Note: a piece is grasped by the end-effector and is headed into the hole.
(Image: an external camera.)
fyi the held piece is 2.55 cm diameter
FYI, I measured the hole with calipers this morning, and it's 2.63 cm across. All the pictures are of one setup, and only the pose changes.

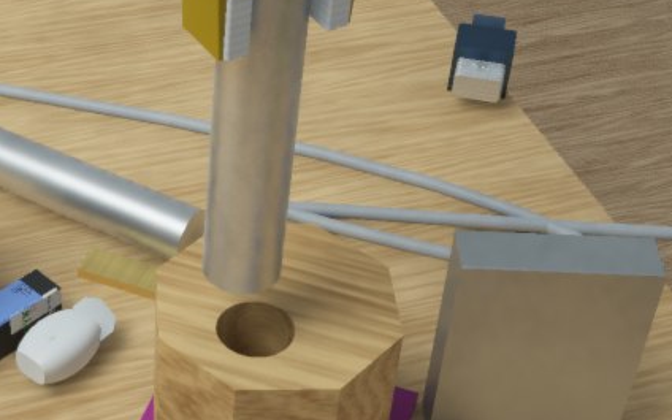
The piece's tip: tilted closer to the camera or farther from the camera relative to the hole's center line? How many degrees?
1° closer
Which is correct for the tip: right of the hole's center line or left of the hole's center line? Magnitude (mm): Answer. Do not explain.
5.9 mm left

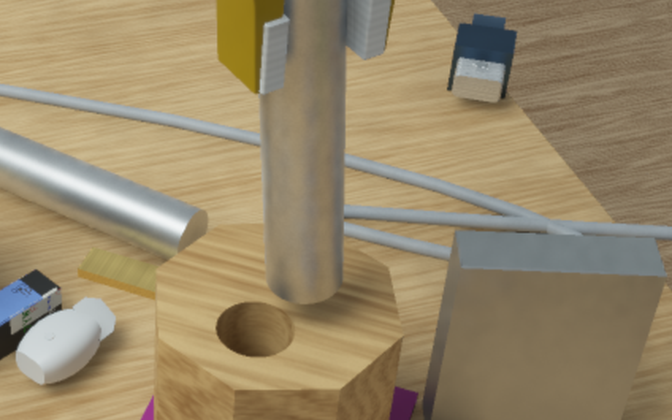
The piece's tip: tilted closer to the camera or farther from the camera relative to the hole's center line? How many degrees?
4° farther
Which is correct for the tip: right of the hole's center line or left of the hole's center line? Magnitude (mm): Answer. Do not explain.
14.4 mm right

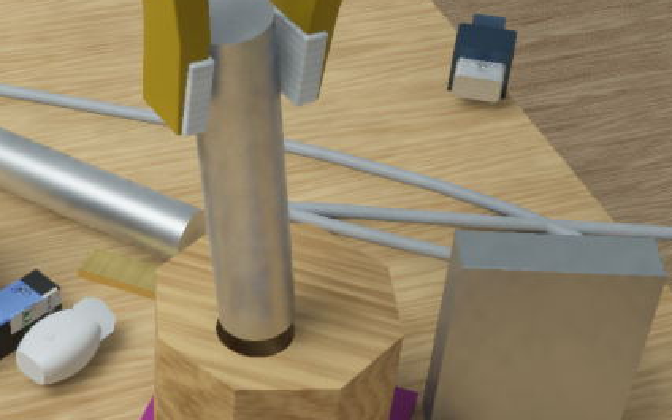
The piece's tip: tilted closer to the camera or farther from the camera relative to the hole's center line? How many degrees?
5° farther
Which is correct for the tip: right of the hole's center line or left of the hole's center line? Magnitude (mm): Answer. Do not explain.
0.0 mm

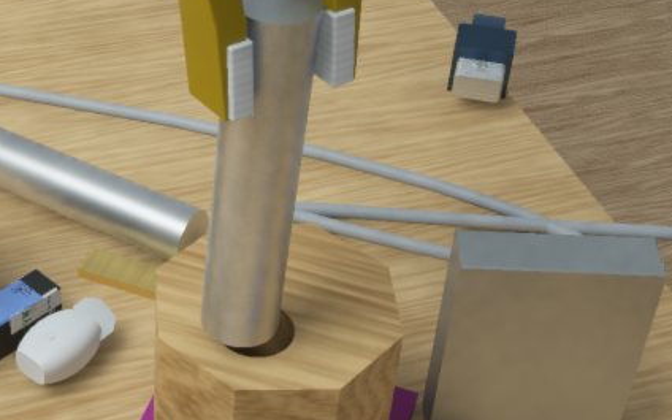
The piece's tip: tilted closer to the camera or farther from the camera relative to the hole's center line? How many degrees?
1° closer
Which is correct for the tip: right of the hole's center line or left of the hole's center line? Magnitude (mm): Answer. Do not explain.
5.5 mm left
